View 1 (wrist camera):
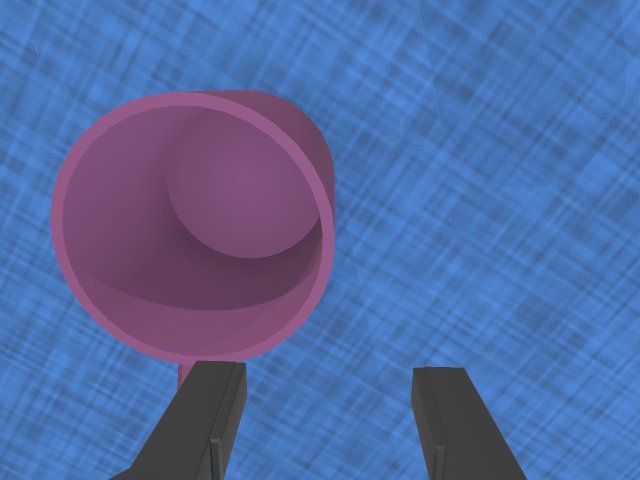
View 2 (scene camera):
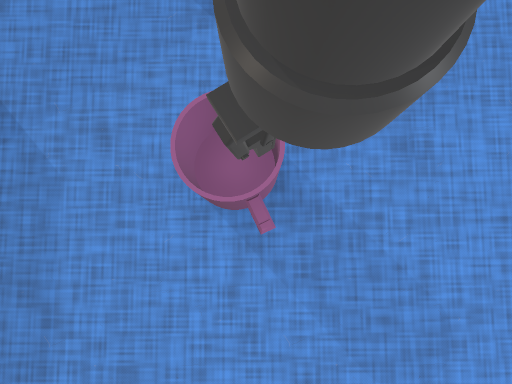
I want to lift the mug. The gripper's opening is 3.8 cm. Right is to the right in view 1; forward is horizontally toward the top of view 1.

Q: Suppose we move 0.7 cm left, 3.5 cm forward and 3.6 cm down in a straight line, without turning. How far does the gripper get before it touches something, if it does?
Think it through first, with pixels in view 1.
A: Path of the gripper's tip: (328, 381) to (306, 201)
Height above the table: 13.8 cm to 10.2 cm
Nothing is in the way.
Answer: All the way
